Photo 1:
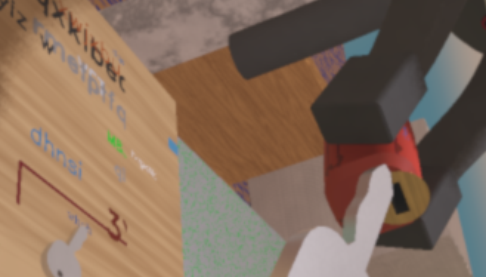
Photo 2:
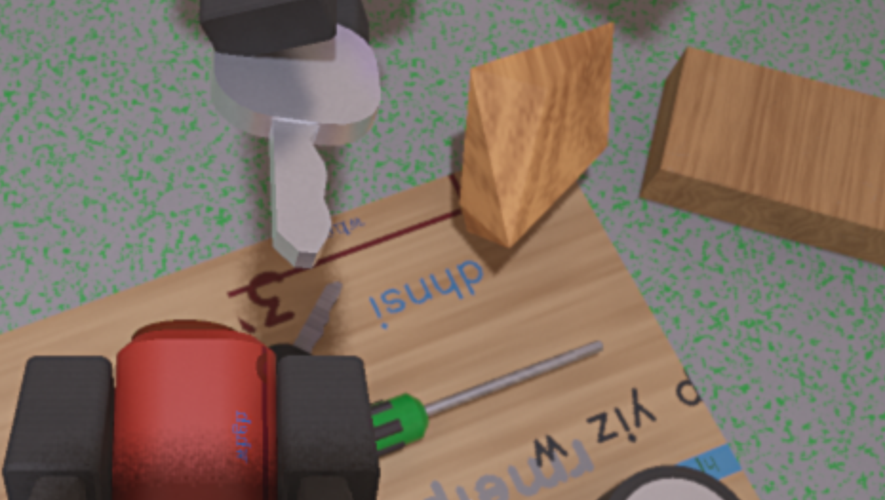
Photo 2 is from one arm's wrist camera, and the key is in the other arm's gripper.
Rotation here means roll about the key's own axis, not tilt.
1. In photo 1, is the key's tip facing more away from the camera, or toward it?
Away
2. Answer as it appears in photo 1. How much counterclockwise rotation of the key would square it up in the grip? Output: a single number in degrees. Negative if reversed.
-30
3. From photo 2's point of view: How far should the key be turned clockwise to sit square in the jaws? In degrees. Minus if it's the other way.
-30
